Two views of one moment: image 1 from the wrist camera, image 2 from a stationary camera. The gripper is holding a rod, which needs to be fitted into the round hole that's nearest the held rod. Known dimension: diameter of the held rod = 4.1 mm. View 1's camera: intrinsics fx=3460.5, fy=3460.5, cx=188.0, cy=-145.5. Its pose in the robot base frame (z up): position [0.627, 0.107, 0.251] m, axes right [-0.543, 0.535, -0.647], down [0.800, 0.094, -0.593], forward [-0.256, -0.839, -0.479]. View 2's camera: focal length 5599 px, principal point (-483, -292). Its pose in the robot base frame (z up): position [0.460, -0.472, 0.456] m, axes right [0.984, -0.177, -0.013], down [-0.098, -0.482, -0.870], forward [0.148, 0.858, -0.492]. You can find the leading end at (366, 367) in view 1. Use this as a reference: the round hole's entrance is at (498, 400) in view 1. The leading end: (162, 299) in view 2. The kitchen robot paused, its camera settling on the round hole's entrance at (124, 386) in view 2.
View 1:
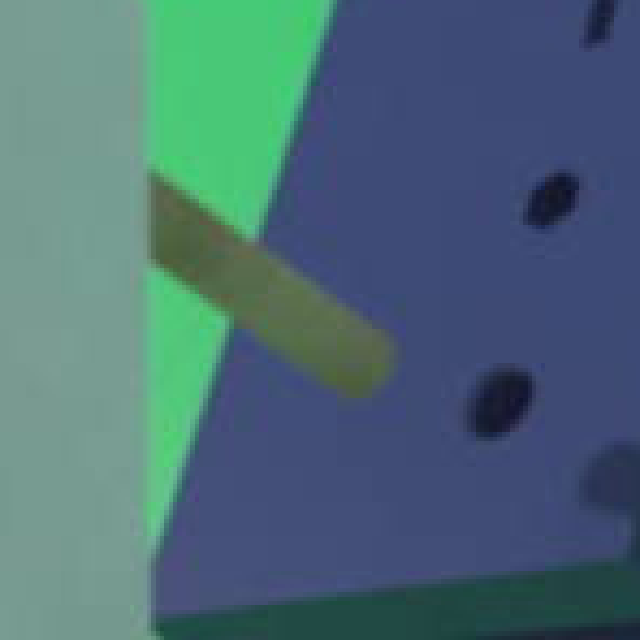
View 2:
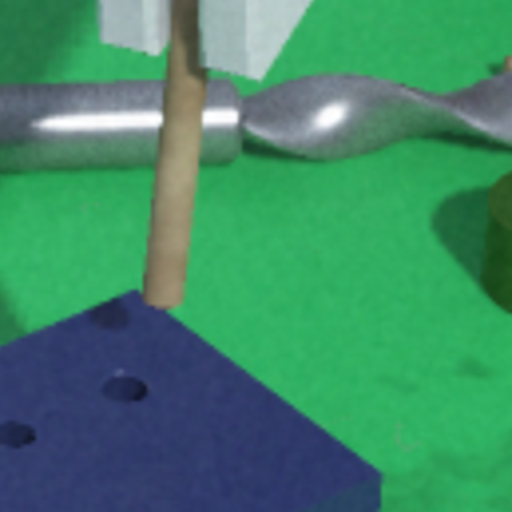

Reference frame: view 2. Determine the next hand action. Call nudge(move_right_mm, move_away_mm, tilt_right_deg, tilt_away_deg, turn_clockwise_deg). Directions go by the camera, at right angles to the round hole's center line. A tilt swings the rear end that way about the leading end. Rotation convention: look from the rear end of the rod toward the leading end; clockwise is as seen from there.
nudge(-3.2, -1.5, -3, -7, 0)

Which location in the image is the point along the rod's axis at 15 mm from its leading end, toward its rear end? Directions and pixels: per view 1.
(193, 245)

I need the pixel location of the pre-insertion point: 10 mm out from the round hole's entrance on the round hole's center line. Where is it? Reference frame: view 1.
(388, 307)

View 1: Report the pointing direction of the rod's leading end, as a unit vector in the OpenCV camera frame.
[0.63, 0.51, 0.58]

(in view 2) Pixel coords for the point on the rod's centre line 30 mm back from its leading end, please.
(192, 22)

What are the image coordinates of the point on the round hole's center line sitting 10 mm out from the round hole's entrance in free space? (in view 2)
(128, 302)

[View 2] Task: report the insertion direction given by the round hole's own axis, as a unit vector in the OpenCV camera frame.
[0.01, 0.87, 0.49]

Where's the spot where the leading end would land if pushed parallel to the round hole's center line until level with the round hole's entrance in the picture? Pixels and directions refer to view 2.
(157, 378)

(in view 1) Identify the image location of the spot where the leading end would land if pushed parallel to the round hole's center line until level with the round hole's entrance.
(471, 455)
